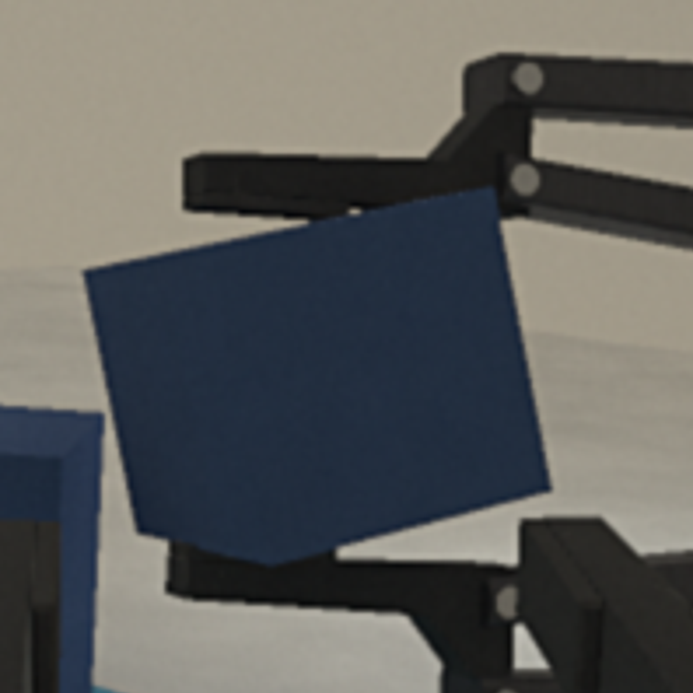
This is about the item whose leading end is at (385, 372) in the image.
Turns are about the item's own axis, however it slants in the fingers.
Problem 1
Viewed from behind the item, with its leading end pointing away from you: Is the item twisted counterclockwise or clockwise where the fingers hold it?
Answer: clockwise

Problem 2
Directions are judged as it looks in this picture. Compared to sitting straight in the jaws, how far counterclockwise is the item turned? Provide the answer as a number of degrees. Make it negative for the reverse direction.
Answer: +15

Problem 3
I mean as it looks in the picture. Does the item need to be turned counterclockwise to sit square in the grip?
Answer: no

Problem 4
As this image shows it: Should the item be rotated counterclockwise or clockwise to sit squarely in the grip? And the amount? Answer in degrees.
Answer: clockwise, 15°
